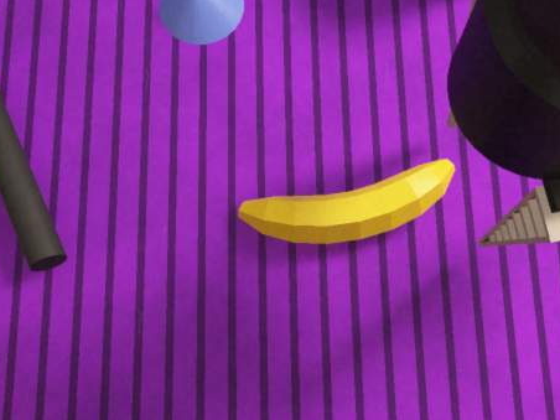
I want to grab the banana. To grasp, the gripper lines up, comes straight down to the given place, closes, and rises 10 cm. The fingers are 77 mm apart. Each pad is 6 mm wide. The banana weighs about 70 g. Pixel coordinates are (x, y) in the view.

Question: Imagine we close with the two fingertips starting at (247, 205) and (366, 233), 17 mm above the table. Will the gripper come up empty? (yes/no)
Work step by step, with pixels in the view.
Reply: Way in: a finger hits the banana at (367, 227).
Answer: yes
